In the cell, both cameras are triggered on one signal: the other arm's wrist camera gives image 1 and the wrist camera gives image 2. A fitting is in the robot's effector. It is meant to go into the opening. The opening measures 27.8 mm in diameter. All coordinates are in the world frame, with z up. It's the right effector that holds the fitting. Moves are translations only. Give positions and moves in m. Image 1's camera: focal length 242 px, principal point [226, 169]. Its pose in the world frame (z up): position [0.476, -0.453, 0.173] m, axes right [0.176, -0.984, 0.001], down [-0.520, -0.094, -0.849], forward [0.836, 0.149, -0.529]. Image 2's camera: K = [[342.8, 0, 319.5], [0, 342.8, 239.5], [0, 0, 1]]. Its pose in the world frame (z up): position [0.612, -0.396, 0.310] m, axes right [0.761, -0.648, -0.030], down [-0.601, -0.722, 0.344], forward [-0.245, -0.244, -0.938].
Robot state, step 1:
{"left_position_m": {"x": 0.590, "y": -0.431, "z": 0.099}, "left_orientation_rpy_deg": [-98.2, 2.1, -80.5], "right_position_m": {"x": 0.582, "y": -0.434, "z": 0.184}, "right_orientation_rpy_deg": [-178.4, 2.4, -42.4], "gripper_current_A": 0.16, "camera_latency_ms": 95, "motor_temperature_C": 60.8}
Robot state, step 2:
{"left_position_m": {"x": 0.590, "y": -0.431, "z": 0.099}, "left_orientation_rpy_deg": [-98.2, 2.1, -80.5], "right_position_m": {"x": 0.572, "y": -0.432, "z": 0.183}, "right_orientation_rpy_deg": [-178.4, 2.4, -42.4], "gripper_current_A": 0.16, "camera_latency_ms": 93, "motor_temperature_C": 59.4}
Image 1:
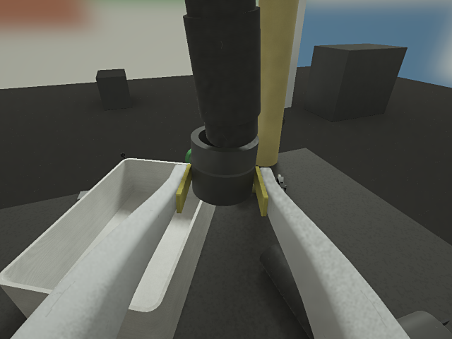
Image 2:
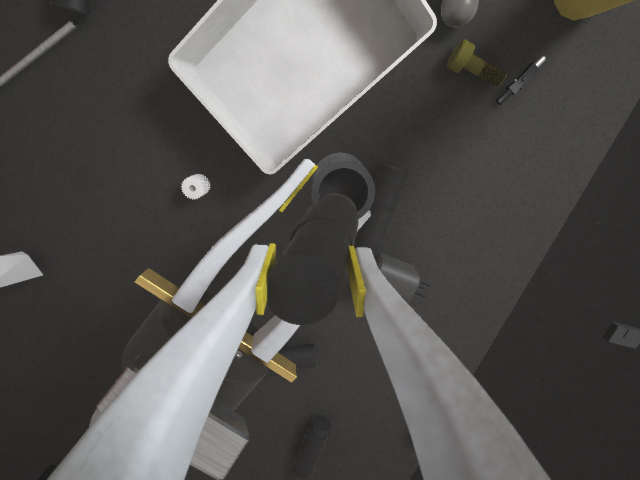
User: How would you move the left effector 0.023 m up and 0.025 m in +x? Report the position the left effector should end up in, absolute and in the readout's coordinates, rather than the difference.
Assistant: {"x": 0.615, "y": -0.431, "z": 0.122}

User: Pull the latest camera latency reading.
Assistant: 93 ms
